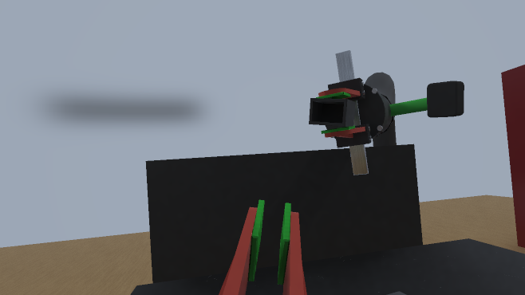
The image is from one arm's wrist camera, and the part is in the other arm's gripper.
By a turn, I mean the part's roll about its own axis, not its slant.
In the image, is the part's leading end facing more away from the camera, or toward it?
Toward
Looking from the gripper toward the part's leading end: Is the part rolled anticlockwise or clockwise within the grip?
Anticlockwise
